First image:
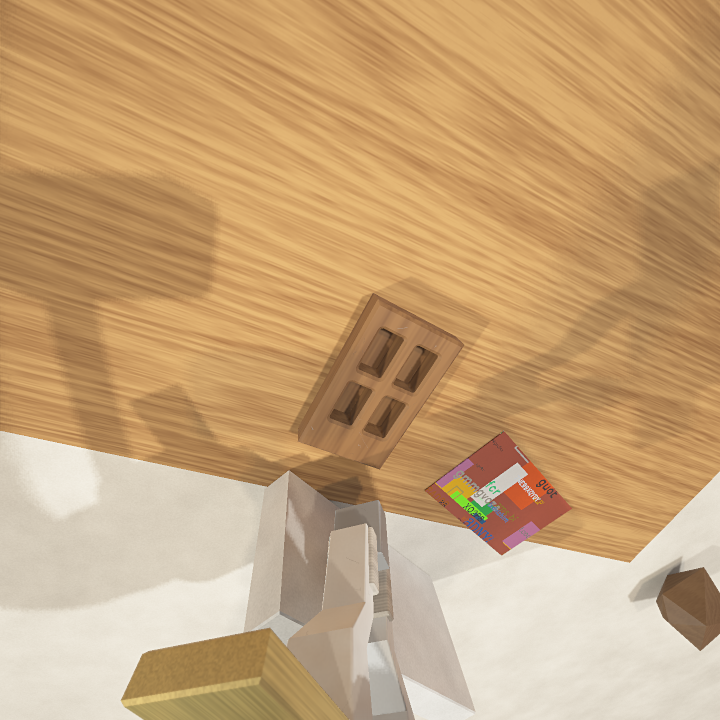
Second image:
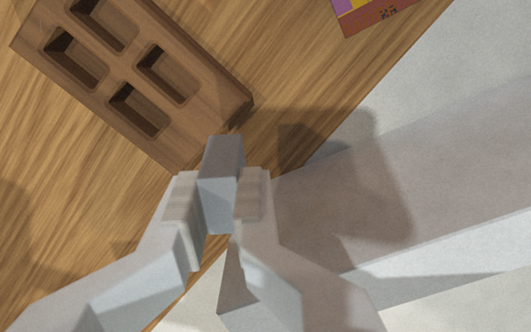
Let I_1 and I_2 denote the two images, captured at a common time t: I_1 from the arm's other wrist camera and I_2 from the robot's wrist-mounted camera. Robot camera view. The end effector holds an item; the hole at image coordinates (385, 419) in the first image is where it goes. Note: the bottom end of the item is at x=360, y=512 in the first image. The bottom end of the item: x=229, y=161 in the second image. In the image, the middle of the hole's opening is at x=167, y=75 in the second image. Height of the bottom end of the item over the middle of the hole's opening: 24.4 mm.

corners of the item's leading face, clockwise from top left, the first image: x=334, y=510, x=378, y=499, x=385, y=515, x=343, y=525
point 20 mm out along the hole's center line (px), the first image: x=395, y=448
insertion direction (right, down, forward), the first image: [-0.14, -0.41, 0.90]
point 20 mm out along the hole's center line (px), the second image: x=149, y=89
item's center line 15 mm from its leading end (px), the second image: x=224, y=190
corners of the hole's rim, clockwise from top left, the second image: x=152, y=42, x=200, y=83, x=180, y=106, x=133, y=67
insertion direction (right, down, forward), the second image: [0.02, -0.42, 0.91]
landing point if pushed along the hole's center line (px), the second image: x=236, y=133
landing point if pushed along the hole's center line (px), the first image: x=353, y=470
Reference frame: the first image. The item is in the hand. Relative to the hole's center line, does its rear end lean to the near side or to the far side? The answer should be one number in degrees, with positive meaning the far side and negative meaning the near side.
1
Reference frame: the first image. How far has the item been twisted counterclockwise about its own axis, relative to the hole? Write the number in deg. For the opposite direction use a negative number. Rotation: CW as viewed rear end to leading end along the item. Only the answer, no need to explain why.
-42
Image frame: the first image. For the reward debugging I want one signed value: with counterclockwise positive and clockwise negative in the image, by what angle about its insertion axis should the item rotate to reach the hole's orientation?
42°
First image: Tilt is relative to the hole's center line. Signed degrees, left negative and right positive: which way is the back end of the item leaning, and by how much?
-8°
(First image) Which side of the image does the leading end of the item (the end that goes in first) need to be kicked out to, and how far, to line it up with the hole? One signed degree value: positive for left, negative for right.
8°
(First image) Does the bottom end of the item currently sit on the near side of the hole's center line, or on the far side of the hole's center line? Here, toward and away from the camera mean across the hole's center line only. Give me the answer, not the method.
far side
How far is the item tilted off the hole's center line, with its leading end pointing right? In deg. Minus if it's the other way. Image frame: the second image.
0
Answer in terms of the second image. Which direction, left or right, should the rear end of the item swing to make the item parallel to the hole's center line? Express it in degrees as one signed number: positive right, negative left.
0
